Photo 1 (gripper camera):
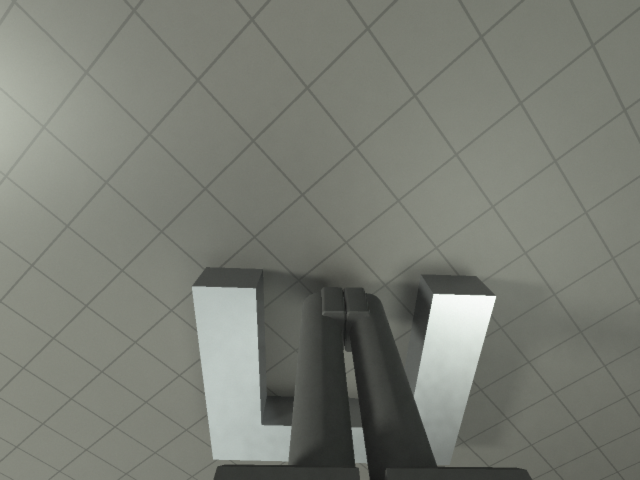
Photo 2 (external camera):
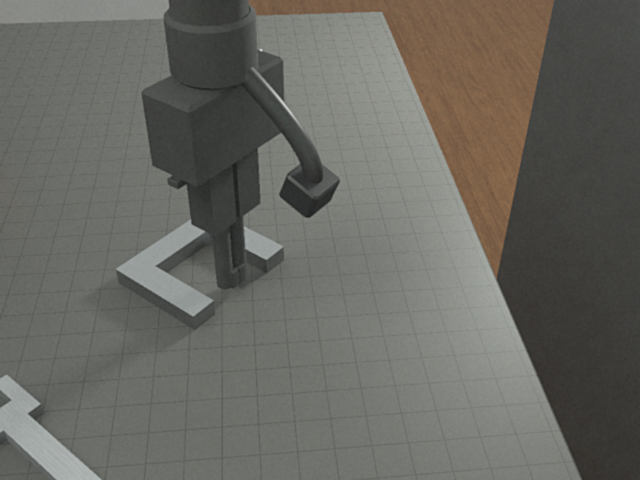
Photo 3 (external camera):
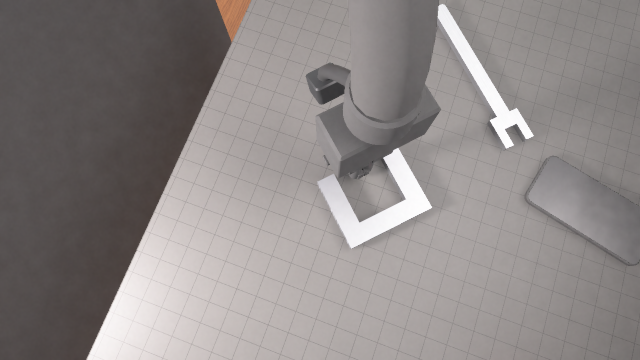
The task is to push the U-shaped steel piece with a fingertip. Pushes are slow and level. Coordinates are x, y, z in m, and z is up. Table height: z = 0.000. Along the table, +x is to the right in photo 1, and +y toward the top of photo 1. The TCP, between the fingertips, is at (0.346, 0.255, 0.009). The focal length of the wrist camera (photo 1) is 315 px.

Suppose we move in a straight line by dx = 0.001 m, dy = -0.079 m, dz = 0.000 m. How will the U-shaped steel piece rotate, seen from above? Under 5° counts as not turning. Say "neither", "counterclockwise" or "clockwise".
neither

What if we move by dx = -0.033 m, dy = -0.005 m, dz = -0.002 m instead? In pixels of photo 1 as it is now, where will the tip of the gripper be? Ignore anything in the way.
(258, 312)
